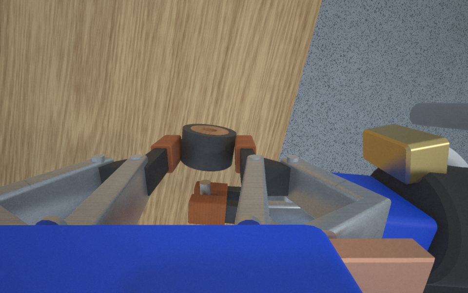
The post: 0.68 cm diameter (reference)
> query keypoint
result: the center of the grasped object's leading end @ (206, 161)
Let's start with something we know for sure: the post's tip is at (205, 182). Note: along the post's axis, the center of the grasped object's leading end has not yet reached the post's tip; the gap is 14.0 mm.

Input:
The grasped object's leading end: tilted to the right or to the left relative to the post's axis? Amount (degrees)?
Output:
8° left
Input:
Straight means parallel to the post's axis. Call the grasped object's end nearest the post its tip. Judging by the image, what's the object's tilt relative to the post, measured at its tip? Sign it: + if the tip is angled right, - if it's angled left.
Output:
-8°
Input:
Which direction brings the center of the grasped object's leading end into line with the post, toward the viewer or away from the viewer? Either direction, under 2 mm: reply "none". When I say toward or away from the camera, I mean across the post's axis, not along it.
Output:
none
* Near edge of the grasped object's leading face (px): (207, 171)
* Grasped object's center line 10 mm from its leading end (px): (208, 145)
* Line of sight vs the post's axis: 63°
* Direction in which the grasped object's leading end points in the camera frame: [-0.14, 0.95, 0.28]
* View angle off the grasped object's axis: 69°
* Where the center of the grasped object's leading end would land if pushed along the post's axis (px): (207, 181)
